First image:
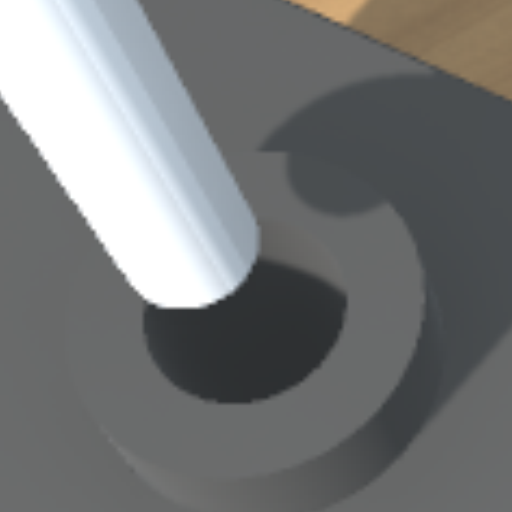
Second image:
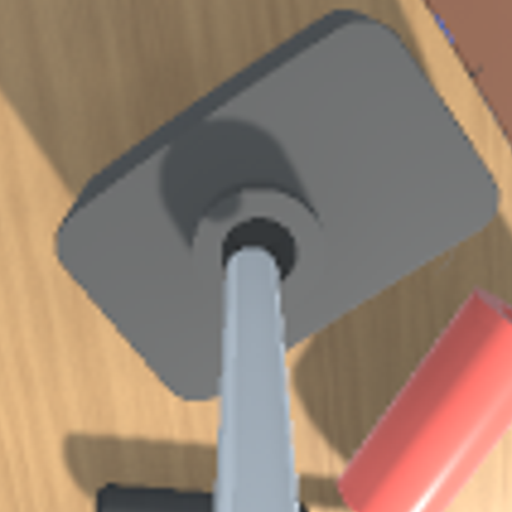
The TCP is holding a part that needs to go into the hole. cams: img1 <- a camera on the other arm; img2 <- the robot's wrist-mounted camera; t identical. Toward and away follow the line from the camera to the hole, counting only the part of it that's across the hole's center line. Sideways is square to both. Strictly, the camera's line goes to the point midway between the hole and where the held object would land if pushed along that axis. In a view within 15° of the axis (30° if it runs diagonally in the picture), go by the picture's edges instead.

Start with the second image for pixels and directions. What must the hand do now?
It's lined up and straight, so guide it straight in.
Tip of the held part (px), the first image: x=190, y=246
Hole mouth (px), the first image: x=245, y=309
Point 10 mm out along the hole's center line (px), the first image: x=207, y=243
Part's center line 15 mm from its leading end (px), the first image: x=122, y=134
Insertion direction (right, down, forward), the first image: [0.01, 0.45, 0.89]
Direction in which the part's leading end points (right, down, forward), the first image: [0.02, 0.45, 0.89]
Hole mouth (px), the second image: x=259, y=253
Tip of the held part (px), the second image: x=251, y=271
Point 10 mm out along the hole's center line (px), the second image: x=259, y=268
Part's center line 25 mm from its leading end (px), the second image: x=252, y=316
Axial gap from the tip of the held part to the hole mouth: 8.1 mm
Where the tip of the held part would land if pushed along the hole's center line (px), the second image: x=251, y=259
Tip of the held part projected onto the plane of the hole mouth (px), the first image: x=221, y=299
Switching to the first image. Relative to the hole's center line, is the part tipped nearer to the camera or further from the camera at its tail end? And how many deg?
0°
